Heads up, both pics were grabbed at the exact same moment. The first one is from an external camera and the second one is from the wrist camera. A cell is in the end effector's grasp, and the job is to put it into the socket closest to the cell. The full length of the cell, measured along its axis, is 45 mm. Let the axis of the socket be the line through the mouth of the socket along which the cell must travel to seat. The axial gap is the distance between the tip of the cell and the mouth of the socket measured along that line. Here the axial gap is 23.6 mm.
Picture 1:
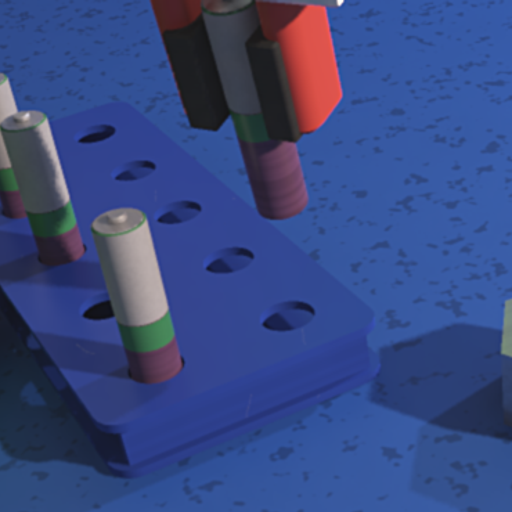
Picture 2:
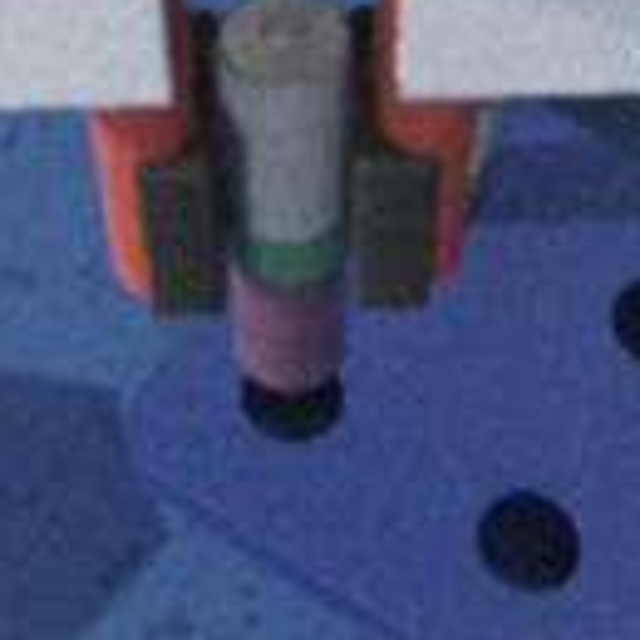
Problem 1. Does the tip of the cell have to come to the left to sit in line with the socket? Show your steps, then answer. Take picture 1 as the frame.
Tip at (282, 204), socket at (287, 315)
Gap along the axis ≈ 23.6 mm
Pushed straight in, it lands at (299, 307)
Its miss has a component of 13.4 px to the right
Scale that way ≈ 4.75 px/mm
Offset = 13.4 / 4.75 = 2.8 mm
So: yes
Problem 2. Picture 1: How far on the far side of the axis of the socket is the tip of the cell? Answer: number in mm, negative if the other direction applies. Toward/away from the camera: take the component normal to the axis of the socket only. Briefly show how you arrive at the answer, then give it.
Picture 1: tip at (282, 204), socket at (287, 315)
Picture 2: tip at (292, 345), socket at (293, 392)
Let g be the gap along the axis, d the offset away from picture 1's camera, and s the offset to the right in picture 1
s ≈ 2.8 mm
In picture 1 it looks 21.6 mm out along the axis: 0.86 g + 0.52 d = 21.6
In picture 2 it looks 4.5 mm out along the axis: 0.34 g - 0.73 d - 0.59 s = 4.5
Solving: g = 23.6 mm, d = 2.6 mm
So: 2.6
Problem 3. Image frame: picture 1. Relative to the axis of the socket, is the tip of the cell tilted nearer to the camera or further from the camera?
further
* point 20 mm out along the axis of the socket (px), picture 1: (272, 229)
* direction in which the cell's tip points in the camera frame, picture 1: [0.17, 0.60, 0.78]
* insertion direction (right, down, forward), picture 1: [0.12, 0.74, 0.66]
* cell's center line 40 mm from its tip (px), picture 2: (284, 70)
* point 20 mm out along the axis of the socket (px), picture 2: (298, 323)
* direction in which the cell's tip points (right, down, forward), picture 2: [-0.01, 0.58, 0.81]
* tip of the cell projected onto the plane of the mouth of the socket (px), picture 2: (286, 426)
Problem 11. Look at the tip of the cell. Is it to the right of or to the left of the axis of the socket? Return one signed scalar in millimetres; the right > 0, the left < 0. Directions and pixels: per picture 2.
-0.5
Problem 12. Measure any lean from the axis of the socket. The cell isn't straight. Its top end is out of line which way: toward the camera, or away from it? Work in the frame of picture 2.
away
